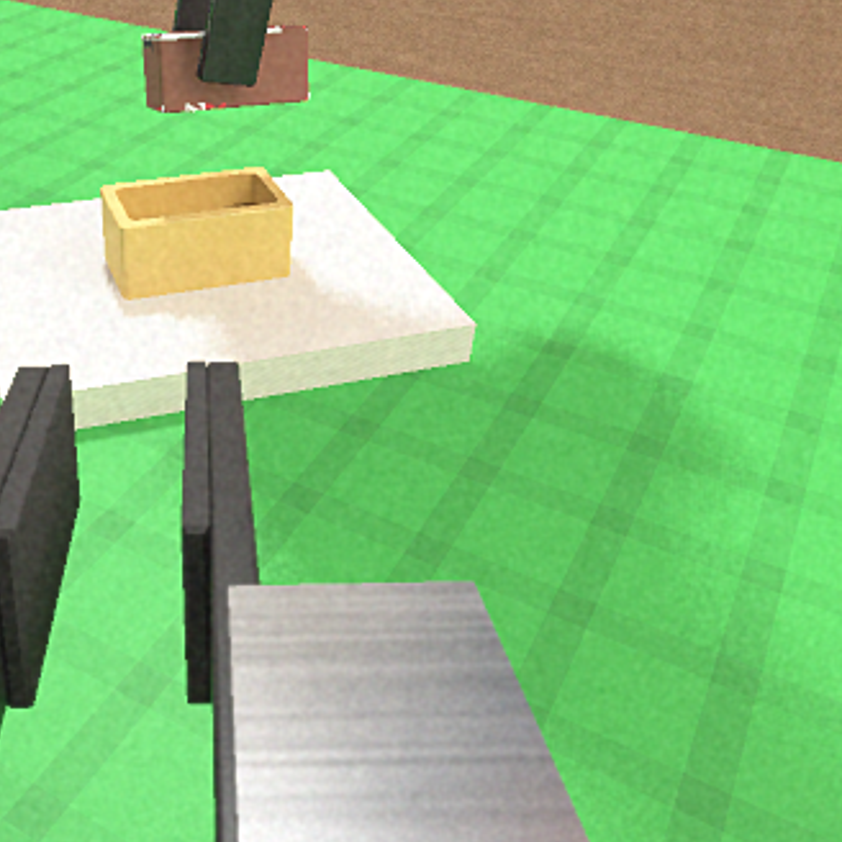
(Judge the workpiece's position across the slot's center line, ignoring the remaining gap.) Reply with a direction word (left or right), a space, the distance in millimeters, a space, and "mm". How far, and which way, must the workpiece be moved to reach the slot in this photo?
left 9.0 mm
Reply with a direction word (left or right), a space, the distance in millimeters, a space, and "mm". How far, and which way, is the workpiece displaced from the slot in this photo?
right 9.0 mm
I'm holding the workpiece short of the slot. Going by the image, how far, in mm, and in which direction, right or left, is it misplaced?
9.0 mm, right
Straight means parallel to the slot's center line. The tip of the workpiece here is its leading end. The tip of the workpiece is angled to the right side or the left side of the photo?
It is angled to the right side.
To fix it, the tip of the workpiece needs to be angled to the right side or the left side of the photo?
It needs to be angled to the left side.
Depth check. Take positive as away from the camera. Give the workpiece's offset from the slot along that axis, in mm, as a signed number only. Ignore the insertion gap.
+9.2
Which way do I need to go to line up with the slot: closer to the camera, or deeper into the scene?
Closer to the camera.
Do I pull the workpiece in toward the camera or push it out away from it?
Pull it in toward the camera, 9.2 mm.
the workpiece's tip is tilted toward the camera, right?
yes
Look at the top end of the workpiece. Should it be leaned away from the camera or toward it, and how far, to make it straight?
Toward the camera, 14.7 degrees
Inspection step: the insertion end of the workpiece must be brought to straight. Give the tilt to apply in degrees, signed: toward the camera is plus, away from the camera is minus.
-14.7°
